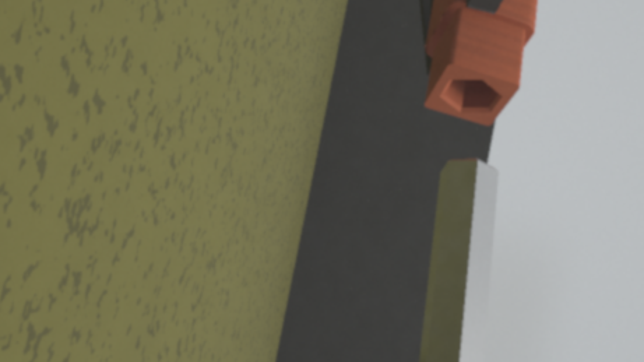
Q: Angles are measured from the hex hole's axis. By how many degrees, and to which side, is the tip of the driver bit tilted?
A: 1.8° to the left

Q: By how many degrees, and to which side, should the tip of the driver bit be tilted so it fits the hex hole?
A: 1.8° to the right

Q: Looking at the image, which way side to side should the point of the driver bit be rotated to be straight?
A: Right

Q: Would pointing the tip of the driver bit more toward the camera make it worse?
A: Yes

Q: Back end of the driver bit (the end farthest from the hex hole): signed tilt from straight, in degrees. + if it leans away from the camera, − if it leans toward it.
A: 5.1°

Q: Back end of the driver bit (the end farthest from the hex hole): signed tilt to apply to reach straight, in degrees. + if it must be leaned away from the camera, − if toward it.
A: -5.1°

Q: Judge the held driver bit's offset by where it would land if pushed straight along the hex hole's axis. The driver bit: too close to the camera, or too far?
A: Too close

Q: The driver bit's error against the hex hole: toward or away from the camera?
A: Toward

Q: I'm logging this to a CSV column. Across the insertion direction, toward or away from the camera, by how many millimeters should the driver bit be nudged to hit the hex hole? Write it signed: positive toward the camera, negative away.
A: -7.4

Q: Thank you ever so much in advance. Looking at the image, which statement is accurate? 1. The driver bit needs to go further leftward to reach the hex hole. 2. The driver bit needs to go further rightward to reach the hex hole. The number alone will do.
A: 1

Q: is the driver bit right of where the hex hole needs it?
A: yes
